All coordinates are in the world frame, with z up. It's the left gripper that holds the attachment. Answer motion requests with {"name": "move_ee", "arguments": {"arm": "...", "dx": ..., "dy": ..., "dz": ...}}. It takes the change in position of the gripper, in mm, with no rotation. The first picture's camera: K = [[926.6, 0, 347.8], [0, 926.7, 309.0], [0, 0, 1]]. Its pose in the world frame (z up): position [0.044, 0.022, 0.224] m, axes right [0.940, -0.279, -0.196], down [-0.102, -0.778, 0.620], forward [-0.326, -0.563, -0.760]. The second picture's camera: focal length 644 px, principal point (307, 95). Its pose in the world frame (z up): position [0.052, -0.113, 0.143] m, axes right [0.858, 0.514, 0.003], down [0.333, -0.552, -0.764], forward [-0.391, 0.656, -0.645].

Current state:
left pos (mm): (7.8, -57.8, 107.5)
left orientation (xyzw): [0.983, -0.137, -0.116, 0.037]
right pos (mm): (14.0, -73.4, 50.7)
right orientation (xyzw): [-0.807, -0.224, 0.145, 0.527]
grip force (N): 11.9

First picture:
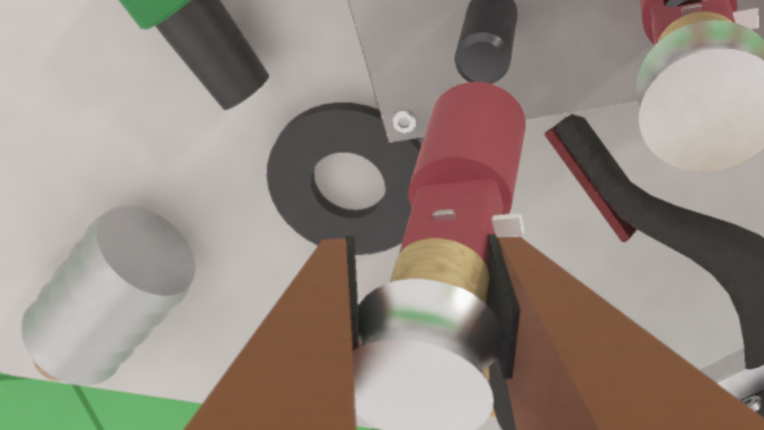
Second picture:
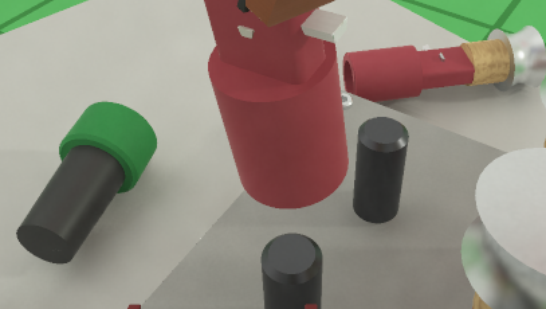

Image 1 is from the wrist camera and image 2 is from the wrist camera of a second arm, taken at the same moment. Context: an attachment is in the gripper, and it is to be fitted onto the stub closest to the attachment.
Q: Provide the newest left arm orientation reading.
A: [0.983, -0.137, -0.116, 0.037]
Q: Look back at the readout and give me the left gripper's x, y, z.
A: (7.8, -57.8, 107.5)
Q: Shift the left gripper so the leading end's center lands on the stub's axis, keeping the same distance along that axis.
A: {"name": "move_ee", "arguments": {"arm": "left", "dx": -1.3, "dy": 0.9, "dz": 0.0}}
